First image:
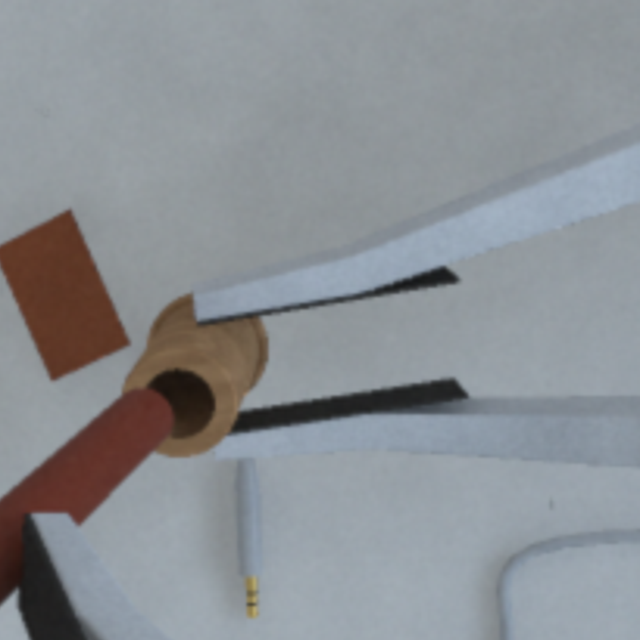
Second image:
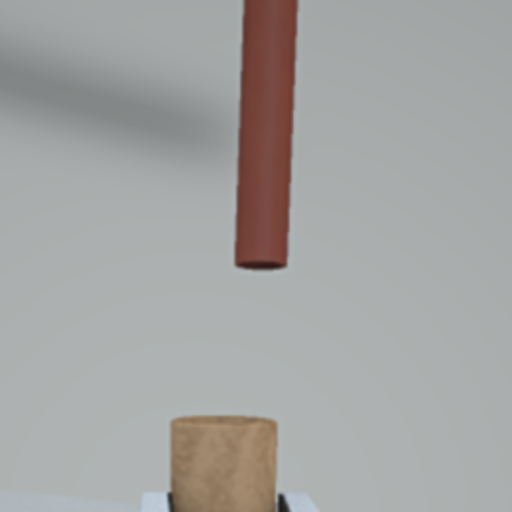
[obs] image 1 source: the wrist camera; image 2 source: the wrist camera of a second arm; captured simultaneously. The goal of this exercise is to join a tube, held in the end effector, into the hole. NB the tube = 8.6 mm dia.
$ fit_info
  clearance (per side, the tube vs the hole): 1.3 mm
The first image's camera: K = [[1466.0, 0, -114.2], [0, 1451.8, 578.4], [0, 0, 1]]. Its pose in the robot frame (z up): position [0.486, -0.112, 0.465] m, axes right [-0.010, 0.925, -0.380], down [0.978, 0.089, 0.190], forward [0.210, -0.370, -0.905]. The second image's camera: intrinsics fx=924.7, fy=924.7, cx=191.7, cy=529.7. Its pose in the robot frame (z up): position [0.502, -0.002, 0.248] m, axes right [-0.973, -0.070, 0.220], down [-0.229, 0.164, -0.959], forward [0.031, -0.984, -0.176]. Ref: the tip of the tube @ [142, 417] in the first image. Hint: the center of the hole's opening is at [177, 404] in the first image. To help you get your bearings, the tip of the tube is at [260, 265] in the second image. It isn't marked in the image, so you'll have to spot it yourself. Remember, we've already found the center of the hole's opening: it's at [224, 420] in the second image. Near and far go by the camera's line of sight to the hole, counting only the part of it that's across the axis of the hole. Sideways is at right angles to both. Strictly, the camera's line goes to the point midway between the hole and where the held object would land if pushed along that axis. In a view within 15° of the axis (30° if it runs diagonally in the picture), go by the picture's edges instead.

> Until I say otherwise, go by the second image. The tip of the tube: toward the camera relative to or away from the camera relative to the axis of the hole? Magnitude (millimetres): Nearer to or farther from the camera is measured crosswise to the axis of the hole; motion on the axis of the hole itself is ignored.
Away, 0.9 mm

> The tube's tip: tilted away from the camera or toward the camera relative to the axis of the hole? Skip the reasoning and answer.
Toward

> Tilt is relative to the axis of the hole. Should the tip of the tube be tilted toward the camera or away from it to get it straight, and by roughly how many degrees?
Away from the camera, 7°

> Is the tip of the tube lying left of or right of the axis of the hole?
Right

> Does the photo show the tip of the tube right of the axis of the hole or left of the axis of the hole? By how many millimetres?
Right, 5.5 mm

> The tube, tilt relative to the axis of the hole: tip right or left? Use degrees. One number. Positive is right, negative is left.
-1

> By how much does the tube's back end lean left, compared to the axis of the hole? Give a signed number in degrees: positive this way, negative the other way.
-1
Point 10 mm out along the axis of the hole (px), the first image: [167, 423]
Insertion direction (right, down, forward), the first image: [0.33, -0.39, 0.86]
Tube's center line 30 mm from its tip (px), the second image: [268, 71]
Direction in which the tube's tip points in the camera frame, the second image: [-0.03, 0.99, 0.10]
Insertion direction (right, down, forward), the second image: [-0.01, 0.98, 0.22]
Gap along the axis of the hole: 24.8 mm
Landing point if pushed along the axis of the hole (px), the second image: [257, 419]
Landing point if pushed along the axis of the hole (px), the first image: [171, 369]

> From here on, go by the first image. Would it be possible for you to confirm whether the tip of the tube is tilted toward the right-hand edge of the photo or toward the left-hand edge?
It is tilted toward the right-hand edge.

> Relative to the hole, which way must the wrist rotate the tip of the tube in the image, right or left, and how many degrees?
Left, 7 degrees

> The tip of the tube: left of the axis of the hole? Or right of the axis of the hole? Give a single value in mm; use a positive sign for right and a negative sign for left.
-3.4

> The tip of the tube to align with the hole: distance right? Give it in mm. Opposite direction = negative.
3.4

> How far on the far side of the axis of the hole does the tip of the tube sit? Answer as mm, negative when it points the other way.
-4.3

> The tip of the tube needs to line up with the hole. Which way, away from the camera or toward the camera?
Away
